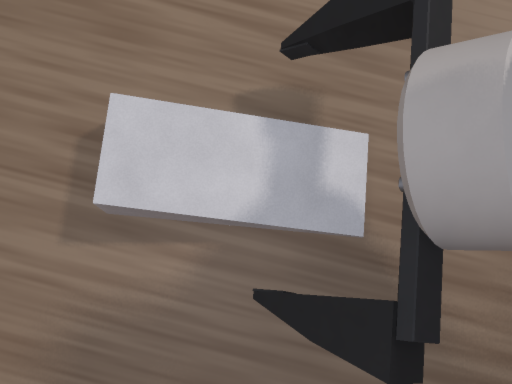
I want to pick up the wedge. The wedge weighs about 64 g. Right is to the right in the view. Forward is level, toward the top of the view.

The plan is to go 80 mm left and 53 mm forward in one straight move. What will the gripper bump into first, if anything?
The wedge
